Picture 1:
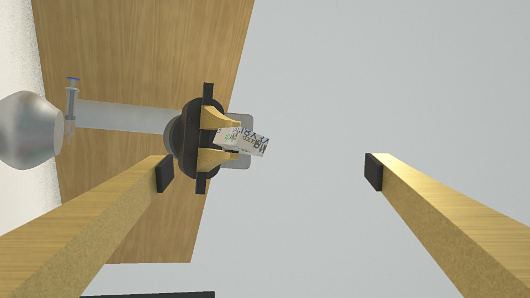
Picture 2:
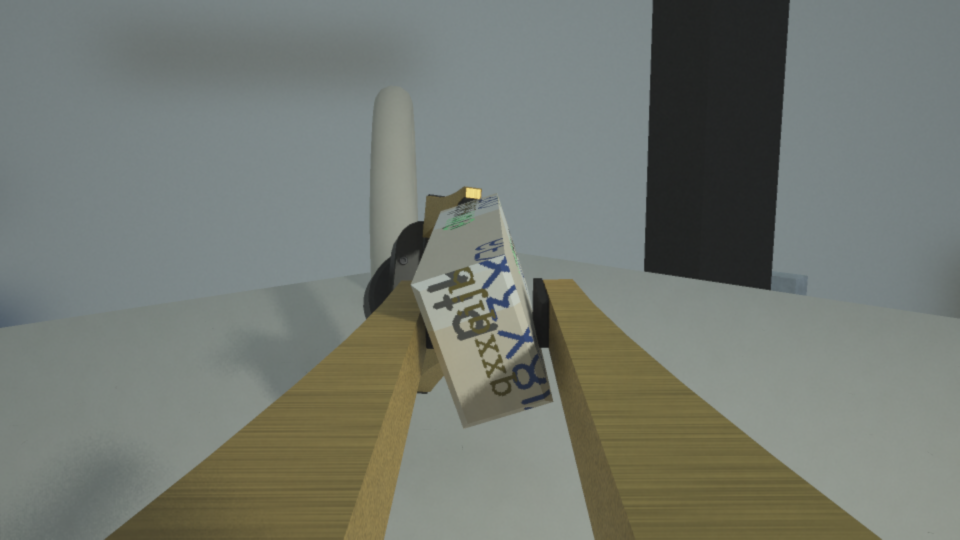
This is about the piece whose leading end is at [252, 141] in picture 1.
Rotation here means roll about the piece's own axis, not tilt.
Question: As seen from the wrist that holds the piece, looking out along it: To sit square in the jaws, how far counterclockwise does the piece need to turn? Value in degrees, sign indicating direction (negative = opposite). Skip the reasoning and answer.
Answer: -18
